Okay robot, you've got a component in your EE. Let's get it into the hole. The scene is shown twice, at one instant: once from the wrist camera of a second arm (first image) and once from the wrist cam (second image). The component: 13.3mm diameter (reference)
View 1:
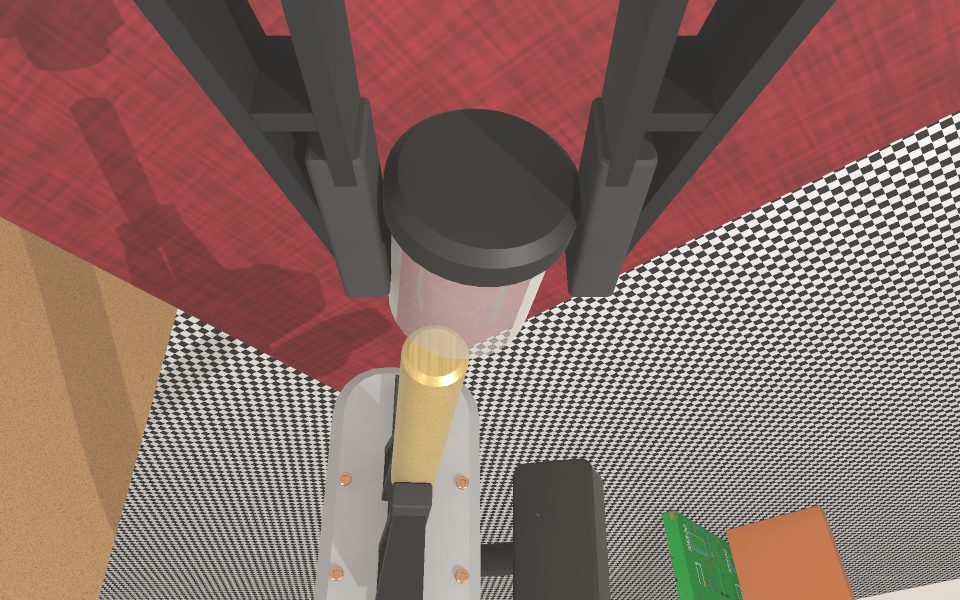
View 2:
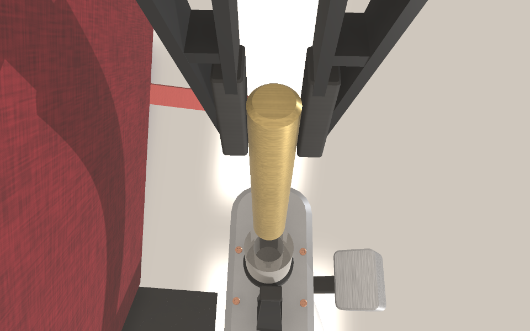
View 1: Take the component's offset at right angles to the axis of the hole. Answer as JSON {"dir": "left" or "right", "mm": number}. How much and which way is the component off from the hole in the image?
{"dir": "left", "mm": 1.9}
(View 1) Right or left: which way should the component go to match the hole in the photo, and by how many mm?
Right, 1.9 mm
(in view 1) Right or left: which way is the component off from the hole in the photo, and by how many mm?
Left, 1.9 mm
